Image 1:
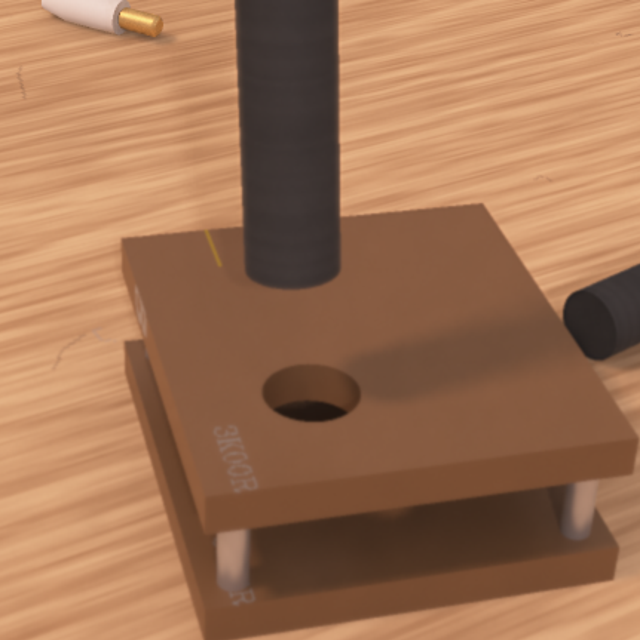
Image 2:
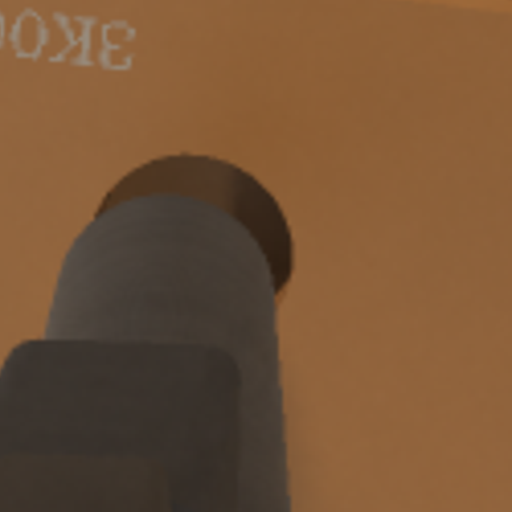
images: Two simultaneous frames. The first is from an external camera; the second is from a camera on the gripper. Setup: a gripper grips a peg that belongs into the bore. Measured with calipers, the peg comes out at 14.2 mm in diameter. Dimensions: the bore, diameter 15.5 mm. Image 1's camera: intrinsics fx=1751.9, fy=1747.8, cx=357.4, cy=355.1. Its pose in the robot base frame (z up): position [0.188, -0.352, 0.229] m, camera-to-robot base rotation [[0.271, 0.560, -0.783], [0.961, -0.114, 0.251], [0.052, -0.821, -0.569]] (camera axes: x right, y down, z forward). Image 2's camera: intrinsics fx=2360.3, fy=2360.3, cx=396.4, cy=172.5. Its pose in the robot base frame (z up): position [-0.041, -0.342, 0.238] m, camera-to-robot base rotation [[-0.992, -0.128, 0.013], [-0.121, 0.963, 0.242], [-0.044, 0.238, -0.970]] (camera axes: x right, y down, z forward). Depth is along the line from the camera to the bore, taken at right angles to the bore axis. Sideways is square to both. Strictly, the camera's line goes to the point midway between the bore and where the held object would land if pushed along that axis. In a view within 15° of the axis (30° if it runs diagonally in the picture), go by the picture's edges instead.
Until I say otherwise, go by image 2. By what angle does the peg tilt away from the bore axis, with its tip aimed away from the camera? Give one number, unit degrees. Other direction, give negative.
3

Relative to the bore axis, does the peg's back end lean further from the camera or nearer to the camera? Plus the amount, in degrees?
nearer, 3°

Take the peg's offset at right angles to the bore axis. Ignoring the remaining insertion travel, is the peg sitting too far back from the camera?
No.

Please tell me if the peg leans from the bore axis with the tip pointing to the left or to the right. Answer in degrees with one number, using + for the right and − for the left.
-6

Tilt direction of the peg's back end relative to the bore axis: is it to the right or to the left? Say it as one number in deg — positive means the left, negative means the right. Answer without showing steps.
-6
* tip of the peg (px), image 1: x=292, y=268
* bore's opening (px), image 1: x=311, y=392
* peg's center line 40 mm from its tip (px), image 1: x=286, y=6
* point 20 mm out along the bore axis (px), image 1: x=316, y=284
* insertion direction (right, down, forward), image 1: [-0.05, 0.82, 0.57]
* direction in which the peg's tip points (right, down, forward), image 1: [0.00, 0.88, 0.48]
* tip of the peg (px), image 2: x=165, y=300
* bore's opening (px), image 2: x=190, y=254
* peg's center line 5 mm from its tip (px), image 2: x=163, y=322
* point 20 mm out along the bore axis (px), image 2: x=152, y=335
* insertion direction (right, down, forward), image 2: [0.04, -0.24, 0.97]
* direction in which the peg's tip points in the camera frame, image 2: [-0.07, -0.23, 0.97]
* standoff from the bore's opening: 22.7 mm
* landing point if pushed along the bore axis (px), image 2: x=207, y=211
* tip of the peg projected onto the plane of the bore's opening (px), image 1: x=288, y=391
